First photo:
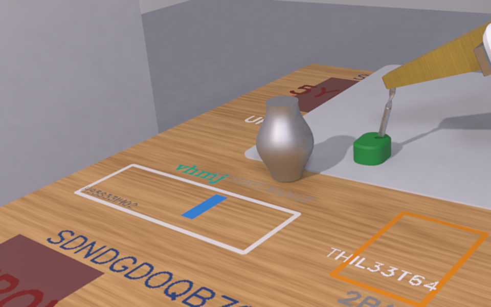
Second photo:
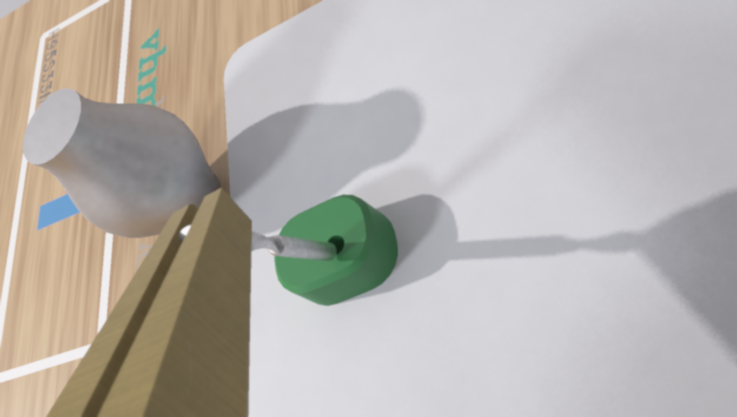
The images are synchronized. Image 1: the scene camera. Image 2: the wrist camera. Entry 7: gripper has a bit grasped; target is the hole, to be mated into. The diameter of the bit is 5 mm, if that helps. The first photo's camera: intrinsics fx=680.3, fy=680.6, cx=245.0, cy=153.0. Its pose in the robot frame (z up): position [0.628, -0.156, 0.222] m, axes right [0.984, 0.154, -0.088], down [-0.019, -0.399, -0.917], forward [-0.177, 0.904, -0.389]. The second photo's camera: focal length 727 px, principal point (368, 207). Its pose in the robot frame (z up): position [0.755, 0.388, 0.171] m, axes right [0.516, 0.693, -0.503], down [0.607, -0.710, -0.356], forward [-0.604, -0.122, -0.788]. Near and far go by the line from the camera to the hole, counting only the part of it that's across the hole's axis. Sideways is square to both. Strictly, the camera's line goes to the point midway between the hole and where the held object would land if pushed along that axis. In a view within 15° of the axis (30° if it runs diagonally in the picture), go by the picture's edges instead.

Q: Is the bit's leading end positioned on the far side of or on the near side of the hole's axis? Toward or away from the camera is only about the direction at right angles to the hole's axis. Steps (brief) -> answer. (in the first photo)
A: The first photo: leading end at (380, 135), hole at (378, 137)
The second photo: leading end at (329, 252), hole at (335, 244)
Let g be the gap along the axis, d the offset away from the first photo's camera, and s the offset to the right in the first photo
s ≈ 2.0 mm
In the first photo it looks 1.3 mm out along the axis: 0.93 g + 0.38 d = 1.3
In the second photo it looks 2.5 mm across the axis (down is positive): -0.95 d + 0.32 s = 2.5
Solving: g = 2.2 mm, d = -2.0 mm
Answer: near side
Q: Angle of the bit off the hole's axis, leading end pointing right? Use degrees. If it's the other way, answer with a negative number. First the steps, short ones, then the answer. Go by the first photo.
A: Leading end at (380, 135)
30 mm back along its center line: (389, 102)
If it were straight, that would be at (380, 99)
The difference has a component of 9.0 px right
At about 1.34 px/mm, that's 9.0 / 1.34 = 6.7 mm
Its back end leans asin(6.7 / 30) = 13° that way, so its leading end points left
Answer: -13
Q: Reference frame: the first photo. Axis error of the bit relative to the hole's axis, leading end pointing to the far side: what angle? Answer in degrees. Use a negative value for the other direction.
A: +7
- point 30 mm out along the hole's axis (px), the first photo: (377, 101)
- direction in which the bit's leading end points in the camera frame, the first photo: [-0.11, 0.84, 0.53]
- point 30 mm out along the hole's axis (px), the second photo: (268, 205)
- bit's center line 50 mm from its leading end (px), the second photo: (208, 236)
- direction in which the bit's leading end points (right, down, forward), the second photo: [0.46, 0.12, 0.88]
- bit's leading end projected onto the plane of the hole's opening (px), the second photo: (333, 254)
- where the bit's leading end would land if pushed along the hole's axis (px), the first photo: (381, 138)
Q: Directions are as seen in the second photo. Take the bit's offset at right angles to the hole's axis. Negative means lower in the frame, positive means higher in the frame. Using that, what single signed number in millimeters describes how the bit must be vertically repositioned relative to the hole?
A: +2.5 mm
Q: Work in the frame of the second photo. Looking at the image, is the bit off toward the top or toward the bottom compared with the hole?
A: It's off toward the bottom of the image.
